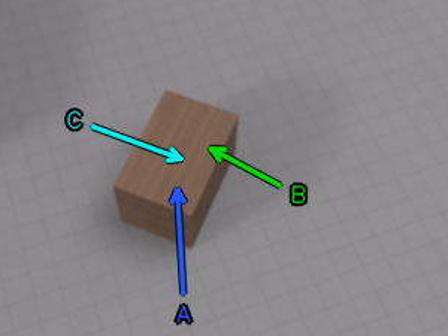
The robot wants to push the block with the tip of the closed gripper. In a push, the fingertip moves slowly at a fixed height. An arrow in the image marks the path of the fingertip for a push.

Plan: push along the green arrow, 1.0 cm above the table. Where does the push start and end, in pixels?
From (279, 185) to (211, 148)

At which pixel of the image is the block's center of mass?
(178, 168)

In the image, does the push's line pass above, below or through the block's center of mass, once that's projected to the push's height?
Above it

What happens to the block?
It slides, and turns counterclockwise by about 30° (seen from above).
